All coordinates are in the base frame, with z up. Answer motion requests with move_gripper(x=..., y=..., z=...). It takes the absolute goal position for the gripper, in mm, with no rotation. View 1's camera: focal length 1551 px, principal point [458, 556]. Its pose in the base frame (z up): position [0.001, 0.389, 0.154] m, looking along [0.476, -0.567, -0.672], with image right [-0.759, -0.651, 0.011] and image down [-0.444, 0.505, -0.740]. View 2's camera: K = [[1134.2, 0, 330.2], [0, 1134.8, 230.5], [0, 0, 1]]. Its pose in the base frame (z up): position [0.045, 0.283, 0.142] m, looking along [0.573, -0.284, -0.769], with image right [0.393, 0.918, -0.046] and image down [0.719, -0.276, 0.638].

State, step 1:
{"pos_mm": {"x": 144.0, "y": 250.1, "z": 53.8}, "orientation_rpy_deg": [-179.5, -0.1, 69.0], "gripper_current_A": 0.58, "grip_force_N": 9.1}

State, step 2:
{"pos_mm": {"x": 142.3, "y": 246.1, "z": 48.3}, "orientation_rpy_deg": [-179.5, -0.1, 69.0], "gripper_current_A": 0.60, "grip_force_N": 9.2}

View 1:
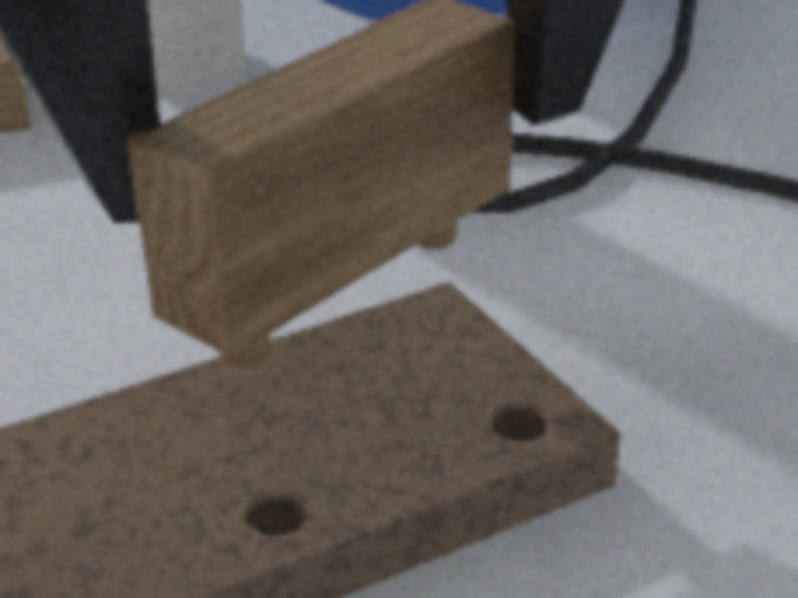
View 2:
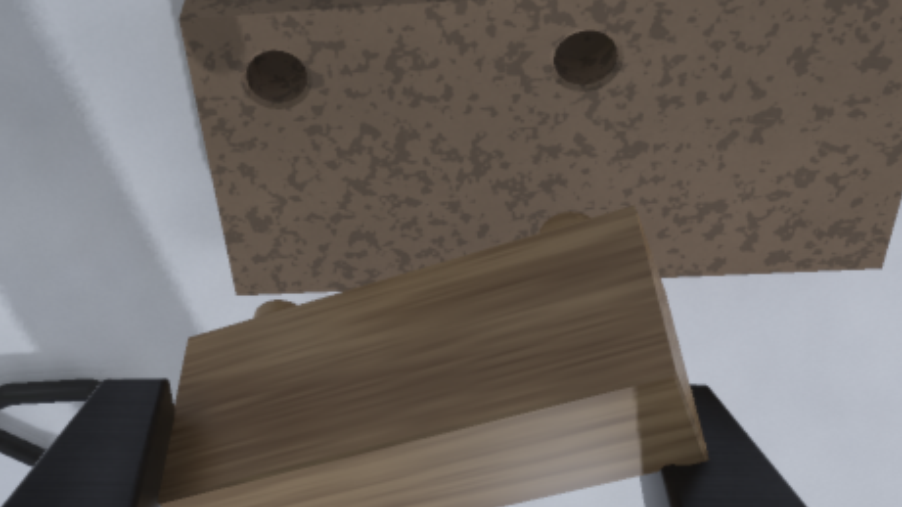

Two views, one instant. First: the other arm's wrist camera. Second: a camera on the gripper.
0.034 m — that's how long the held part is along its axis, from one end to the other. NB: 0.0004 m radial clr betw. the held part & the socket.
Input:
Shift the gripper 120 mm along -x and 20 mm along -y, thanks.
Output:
move_gripper(x=22.3, y=226.1, z=48.3)
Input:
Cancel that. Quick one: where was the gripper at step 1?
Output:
{"x": 144.0, "y": 250.1, "z": 53.8}
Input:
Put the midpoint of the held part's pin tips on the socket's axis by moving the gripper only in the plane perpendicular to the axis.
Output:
move_gripper(x=122.5, y=255.2, z=48.3)
